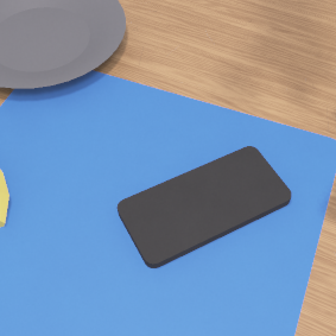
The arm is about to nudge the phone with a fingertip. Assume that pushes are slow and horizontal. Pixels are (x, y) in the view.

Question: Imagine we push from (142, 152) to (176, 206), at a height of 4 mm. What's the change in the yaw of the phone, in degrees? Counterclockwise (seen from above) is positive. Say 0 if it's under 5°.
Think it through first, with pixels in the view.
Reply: In the view, it goes mostly down.
The center of mass is at (205, 202).
The push's line passes left of the center of mass.
Pushing down, left of the center of mass, turns it counterclockwise.
Answer: 22
